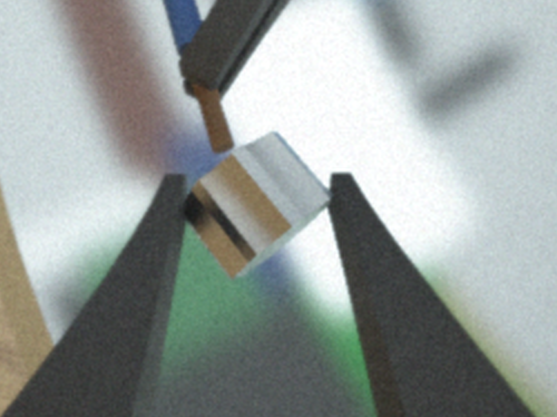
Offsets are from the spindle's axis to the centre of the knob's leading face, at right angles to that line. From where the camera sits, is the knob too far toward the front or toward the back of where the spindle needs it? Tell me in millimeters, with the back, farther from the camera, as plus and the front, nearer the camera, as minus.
-4.1 mm
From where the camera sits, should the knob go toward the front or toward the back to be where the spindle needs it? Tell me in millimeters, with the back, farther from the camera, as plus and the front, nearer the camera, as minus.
+4.1 mm
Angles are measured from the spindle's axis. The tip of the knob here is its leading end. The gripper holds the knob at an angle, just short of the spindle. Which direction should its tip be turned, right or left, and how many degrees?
Right, 21 degrees
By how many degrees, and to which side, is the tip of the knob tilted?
21° to the left
